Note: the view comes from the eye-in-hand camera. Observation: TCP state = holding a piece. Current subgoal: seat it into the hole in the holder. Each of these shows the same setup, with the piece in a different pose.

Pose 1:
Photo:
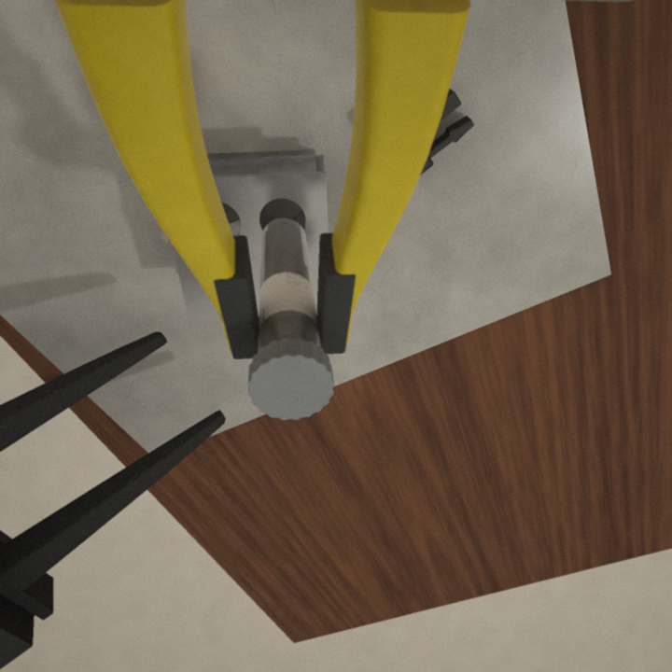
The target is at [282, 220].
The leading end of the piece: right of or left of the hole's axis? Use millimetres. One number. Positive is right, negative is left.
0.9
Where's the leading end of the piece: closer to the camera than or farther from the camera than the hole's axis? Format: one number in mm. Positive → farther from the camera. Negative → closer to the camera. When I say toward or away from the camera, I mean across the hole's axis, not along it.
3.8

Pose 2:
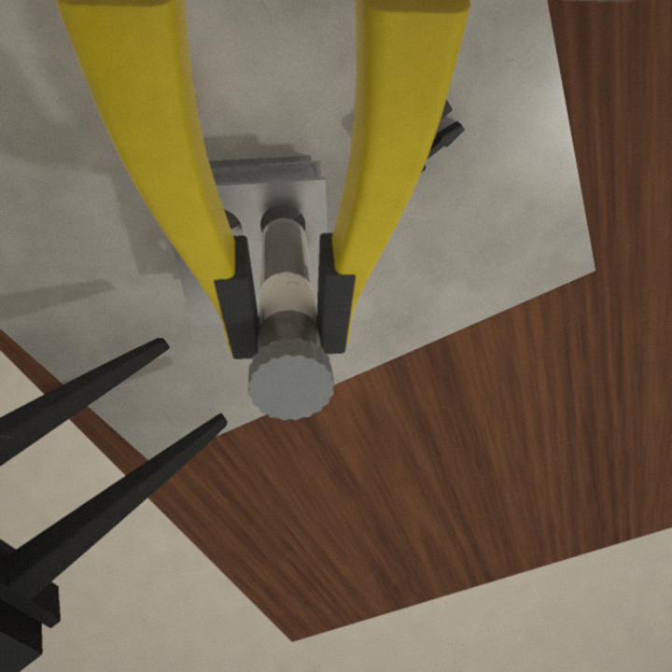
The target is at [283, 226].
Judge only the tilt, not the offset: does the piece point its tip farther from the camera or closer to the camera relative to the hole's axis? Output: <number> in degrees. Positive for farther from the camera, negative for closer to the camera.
0.0
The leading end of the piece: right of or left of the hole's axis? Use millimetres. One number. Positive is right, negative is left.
0.0
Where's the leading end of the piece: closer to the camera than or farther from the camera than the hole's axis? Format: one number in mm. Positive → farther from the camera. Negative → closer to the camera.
0.0

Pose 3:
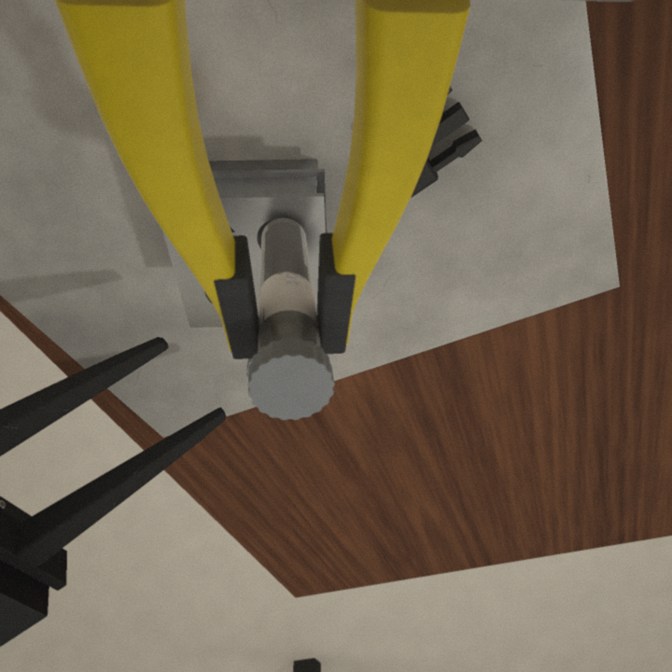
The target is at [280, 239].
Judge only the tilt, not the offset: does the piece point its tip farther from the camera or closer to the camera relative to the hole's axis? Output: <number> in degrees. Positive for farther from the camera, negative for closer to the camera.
7.0
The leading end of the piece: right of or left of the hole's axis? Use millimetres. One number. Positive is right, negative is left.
1.3
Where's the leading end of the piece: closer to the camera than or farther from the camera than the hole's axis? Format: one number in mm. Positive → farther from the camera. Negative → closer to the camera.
-2.9

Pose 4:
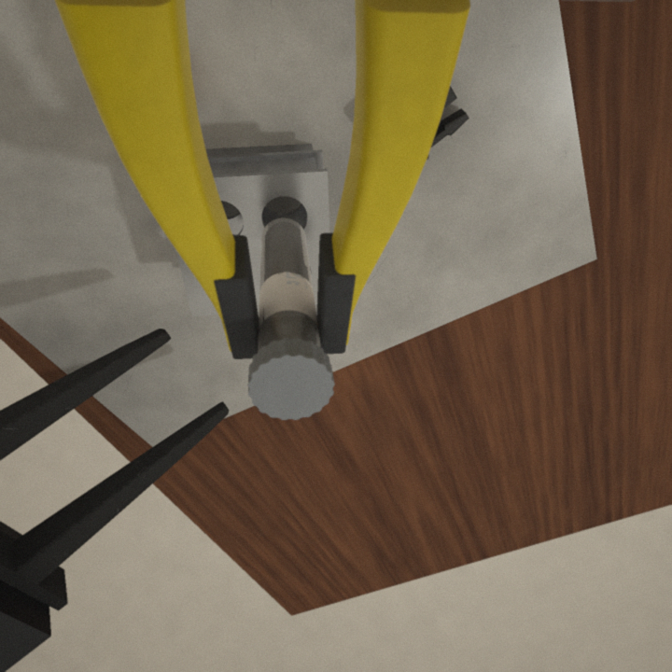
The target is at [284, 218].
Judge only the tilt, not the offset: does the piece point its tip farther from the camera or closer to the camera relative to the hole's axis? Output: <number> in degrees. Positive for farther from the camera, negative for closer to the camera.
2.9
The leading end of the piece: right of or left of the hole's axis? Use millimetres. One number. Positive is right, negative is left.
-0.9
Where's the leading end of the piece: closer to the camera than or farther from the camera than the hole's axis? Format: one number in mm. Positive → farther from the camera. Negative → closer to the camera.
3.2

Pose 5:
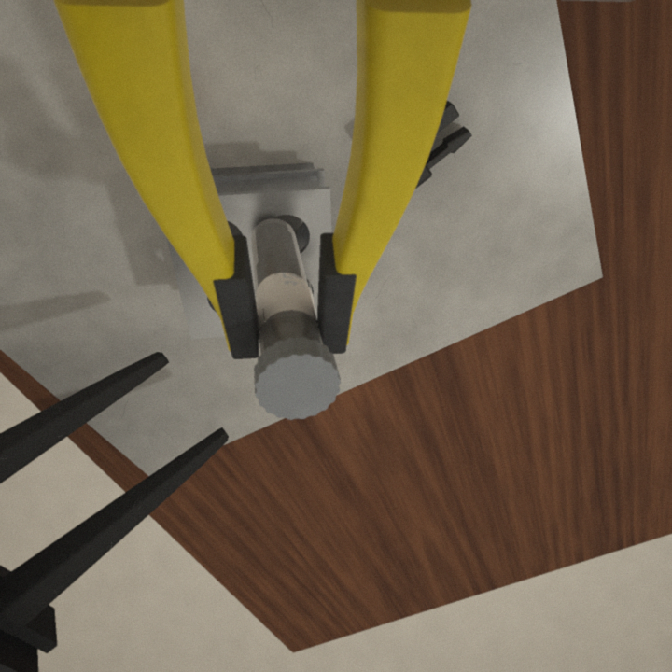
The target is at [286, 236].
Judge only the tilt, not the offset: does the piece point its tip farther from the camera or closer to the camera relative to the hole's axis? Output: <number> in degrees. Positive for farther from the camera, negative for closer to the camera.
0.0
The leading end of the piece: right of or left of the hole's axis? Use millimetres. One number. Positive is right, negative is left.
-5.3
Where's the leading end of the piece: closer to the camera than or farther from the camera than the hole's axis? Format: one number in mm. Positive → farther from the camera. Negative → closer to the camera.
-0.4

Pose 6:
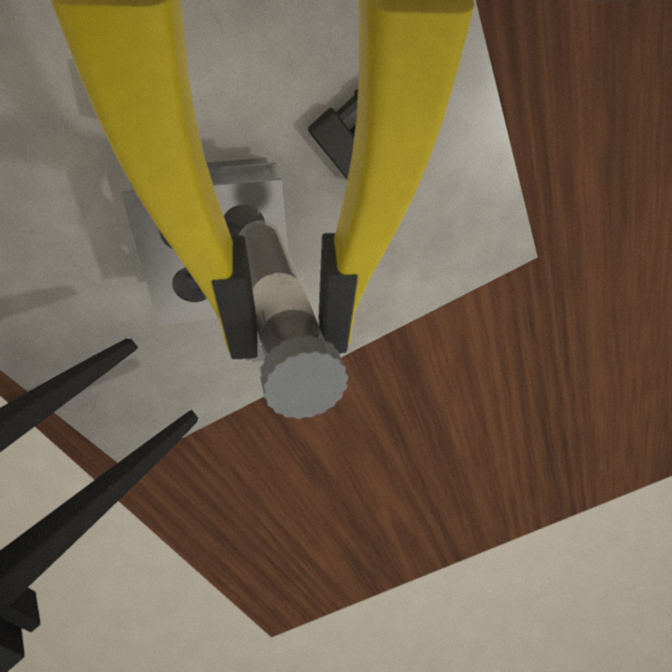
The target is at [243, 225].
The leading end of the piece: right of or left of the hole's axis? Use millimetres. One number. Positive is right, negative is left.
5.7
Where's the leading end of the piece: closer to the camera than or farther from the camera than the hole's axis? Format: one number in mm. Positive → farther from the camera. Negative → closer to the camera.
-3.7

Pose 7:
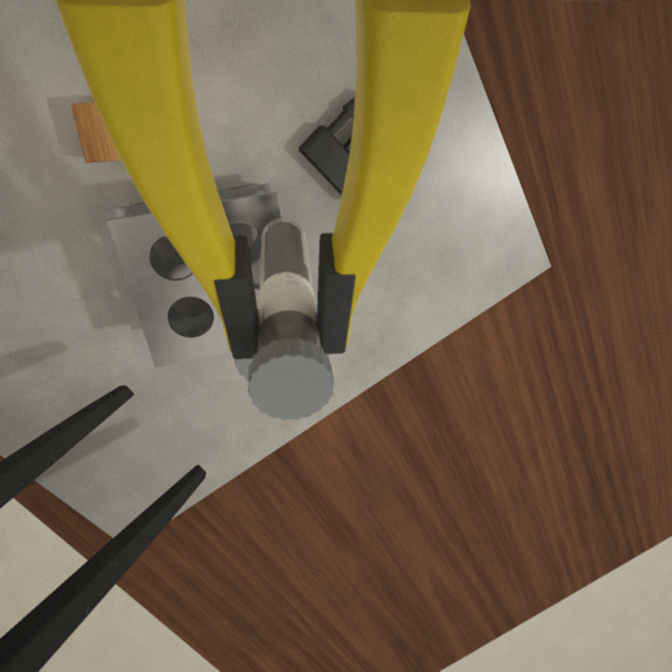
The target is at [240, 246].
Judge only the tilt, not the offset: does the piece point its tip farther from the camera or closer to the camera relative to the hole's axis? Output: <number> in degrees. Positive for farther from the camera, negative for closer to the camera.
-7.0
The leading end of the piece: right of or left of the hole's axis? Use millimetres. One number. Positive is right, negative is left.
17.5

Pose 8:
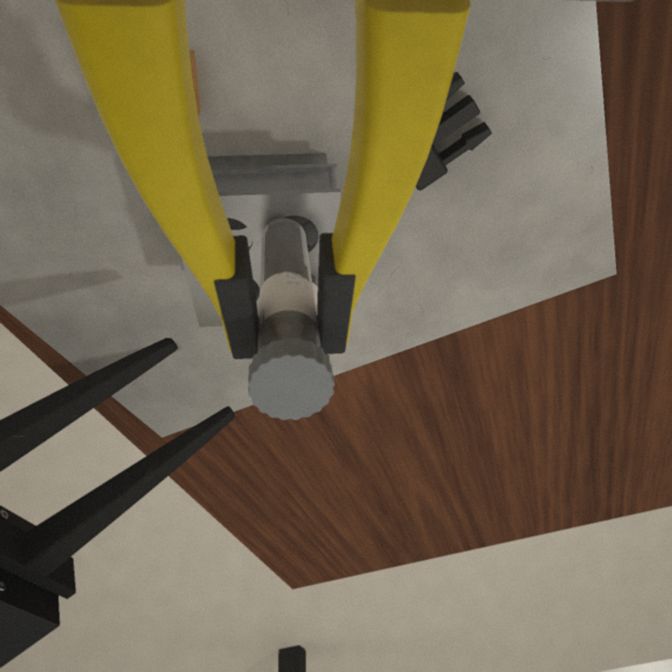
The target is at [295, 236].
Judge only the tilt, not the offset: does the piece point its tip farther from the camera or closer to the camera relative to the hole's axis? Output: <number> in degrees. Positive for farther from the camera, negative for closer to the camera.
7.4
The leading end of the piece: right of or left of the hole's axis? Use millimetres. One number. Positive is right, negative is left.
-4.5
